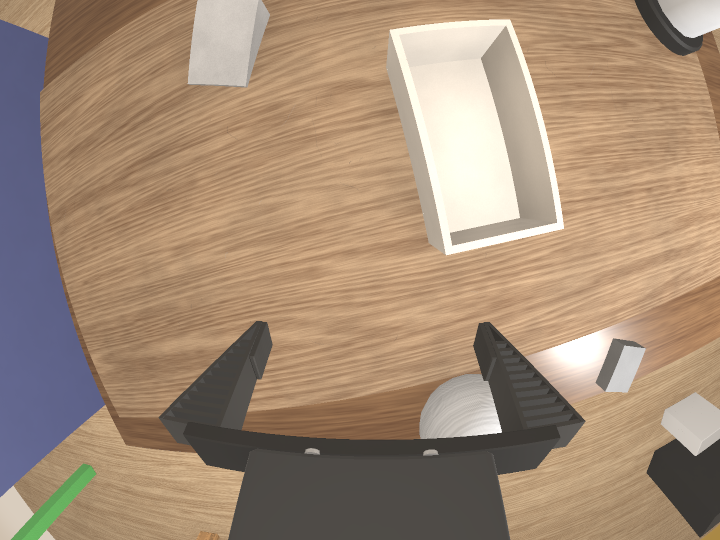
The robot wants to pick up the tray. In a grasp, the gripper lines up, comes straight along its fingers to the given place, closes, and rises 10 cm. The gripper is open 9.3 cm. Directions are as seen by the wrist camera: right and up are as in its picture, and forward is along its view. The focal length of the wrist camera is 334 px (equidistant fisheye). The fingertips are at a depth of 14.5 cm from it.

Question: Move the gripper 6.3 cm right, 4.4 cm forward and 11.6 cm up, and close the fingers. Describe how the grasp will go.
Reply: It's held firmly, and lifts cleanly.

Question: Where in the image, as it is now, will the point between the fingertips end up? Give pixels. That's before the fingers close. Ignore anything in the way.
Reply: (470, 129)

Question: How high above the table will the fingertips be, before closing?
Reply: 0.9 cm
